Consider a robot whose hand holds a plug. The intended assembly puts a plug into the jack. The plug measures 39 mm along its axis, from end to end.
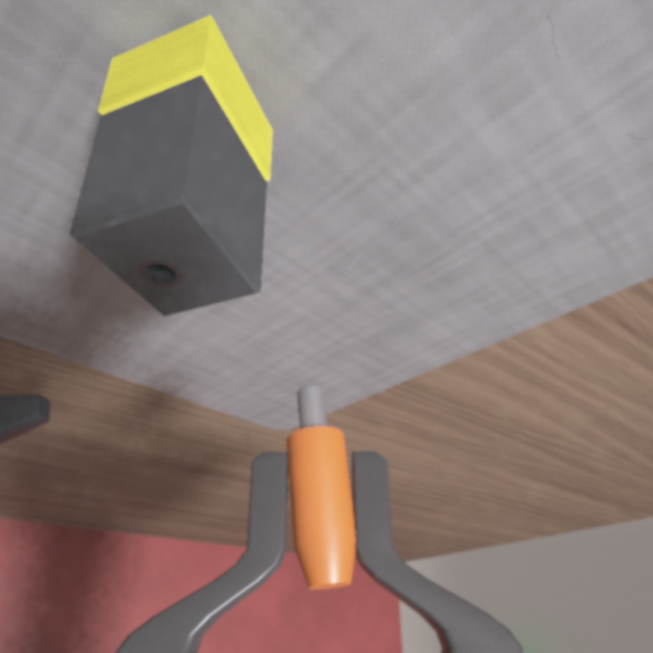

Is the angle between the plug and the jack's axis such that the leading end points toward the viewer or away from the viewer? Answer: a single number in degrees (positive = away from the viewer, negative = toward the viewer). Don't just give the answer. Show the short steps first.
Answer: If it were straight, the plug would be seen about 63° from end-on
It's seen about 63° from end-on
Its back end leans 63 - 63 = 0°
=> 0

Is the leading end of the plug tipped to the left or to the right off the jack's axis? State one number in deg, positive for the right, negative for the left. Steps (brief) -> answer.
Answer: Leading end at (309, 388)
30 mm back along its center line: (324, 535)
If it were straight, that would be at (309, 536)
The difference has a component of 15.0 px to the right
At about 5.45 px/mm, that's 15.0 / 5.45 = 2.8 mm
Its back end leans asin(2.8 / 30) = 5° that way, so its leading end points to the left
=> -5

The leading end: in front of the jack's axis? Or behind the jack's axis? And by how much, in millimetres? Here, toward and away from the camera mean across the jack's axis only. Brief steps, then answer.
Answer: Leading end at (309, 388), jack at (160, 273)
Gap along the axis ≈ 20.7 mm
Pushed straight in, it lands at (310, 305)
Its miss has a component of 14.5 px away from the viewer
Scale that way ≈ 2.87 px/mm
Offset = 14.5 / 2.87 = 5.1 mm
=> Behind, 5.1 mm

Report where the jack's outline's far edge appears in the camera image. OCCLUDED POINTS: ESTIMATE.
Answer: (162, 283)

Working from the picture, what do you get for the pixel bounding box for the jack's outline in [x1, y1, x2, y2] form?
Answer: [144, 263, 176, 283]

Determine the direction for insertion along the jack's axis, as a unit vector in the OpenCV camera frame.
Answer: [-0.02, -0.90, 0.44]

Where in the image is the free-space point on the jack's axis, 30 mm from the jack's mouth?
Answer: (139, 408)

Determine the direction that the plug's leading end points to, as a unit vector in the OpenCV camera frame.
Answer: [-0.11, -0.89, 0.43]

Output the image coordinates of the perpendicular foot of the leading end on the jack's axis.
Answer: (146, 362)
